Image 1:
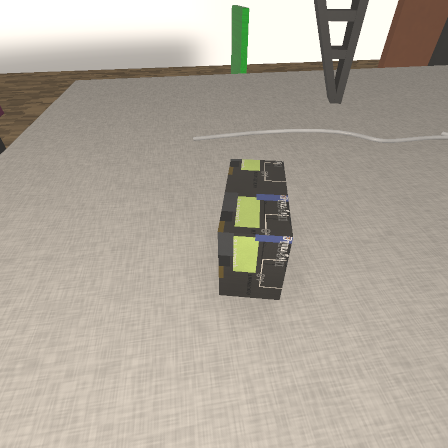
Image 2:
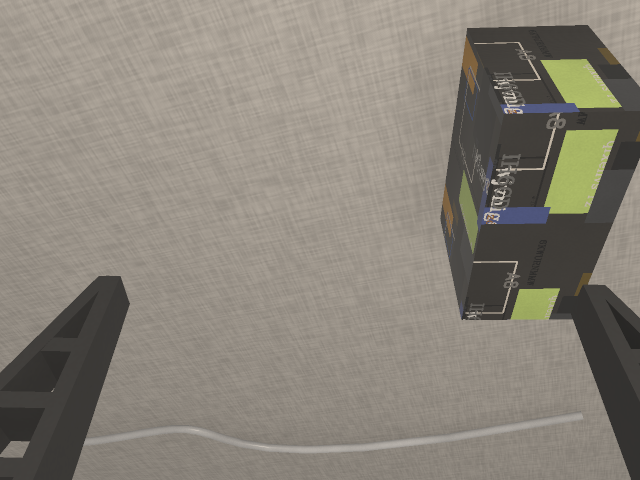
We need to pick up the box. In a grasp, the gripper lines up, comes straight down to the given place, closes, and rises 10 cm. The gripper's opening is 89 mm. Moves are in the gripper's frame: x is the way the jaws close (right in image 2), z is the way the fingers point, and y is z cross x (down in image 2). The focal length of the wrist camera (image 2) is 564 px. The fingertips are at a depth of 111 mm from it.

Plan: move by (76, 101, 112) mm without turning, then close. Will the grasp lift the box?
Yes.
